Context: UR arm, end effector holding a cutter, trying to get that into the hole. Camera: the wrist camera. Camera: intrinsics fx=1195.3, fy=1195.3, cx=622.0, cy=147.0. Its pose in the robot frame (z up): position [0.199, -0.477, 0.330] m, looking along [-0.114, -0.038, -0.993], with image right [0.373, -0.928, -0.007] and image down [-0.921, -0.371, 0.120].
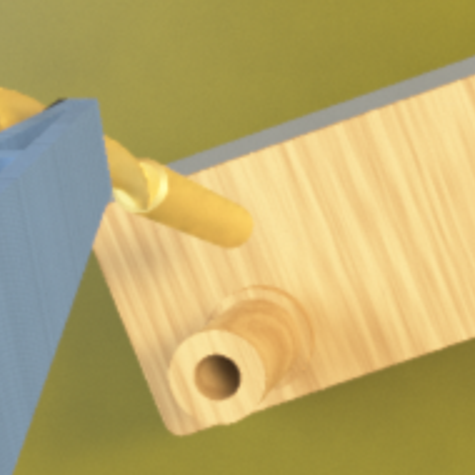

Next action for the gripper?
Swing the cutter's back end 19.3 degrees toward the bottom of the picture, pivoting on its leading end. Move the cutter 4.7 mm to the left and 28.6 mm toward the bottom of the picture. Then push it straight in.
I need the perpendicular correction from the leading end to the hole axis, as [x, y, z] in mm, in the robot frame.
[-28.3, -6.3, 0.0]
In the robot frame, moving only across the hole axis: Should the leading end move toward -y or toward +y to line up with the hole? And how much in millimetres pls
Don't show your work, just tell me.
-y, 6.3 mm
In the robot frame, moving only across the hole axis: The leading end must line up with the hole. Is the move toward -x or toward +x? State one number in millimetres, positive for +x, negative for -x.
-28.3
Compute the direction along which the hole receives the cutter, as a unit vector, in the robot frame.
[0.00, 0.00, -1.00]
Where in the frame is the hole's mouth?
(217, 377)
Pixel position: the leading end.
(232, 227)
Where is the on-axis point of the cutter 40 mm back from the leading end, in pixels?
(140, 185)
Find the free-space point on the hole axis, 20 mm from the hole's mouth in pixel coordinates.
(176, 414)
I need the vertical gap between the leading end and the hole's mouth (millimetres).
2.4 mm
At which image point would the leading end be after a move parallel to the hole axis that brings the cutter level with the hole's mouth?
(236, 224)
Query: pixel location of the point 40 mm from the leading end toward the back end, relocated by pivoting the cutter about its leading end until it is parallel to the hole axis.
(141, 277)
